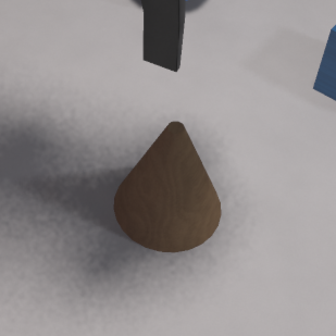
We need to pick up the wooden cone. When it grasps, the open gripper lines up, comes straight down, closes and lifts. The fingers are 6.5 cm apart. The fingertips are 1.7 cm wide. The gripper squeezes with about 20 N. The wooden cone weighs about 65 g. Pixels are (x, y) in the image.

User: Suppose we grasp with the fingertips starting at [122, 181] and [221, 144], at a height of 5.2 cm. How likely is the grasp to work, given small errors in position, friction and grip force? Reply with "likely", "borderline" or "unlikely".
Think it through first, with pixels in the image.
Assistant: Way in: clear.
The fingers overlap it by 2.3 cm from their tips.
Width at the pads: 2.7 cm
Once gripped, the pads press on it about 20° from head-on.
Weight: about 65 g
Center of mass: [169, 185], 0.5 cm horizontally from the middle of where it's gripped
The pads can hold that.
Answer: likely
